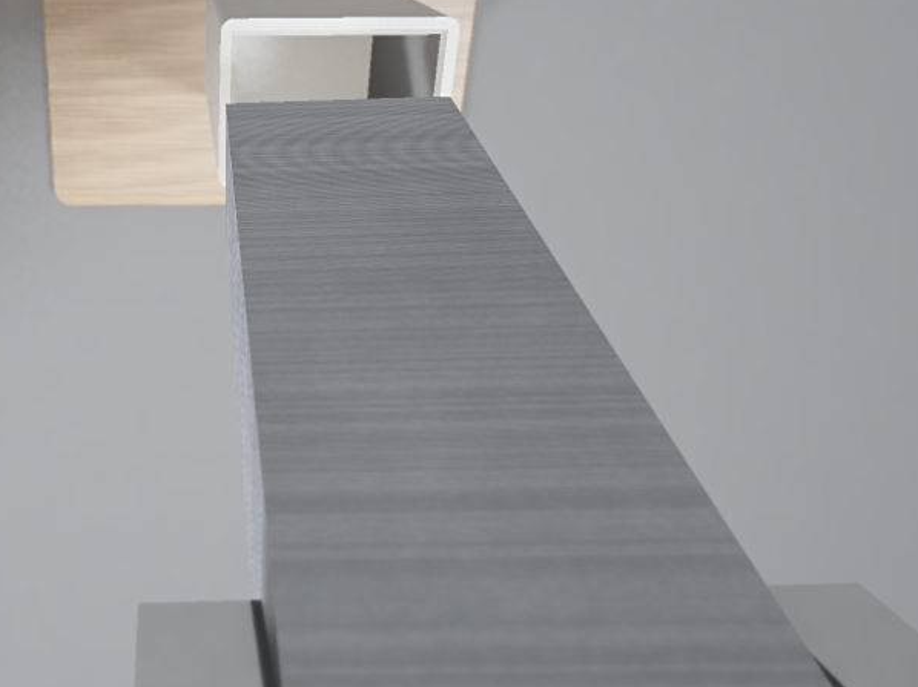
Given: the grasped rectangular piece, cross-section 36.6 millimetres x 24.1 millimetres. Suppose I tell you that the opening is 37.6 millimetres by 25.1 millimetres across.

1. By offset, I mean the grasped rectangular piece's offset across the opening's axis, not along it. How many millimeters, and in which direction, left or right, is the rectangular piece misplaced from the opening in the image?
3 mm, left
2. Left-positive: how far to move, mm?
-3 mm
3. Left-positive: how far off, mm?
3 mm
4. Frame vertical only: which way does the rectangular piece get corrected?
Toward the top
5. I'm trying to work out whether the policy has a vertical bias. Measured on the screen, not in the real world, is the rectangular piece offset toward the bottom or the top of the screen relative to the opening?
Bottom
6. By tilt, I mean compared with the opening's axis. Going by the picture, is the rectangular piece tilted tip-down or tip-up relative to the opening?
tip-up
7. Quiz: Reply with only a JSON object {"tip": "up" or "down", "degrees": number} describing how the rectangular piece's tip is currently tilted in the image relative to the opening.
{"tip": "up", "degrees": 7.9}
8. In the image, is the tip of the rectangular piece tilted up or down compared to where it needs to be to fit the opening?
up
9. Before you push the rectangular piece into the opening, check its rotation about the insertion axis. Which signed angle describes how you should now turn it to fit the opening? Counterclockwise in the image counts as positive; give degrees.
-1.6°
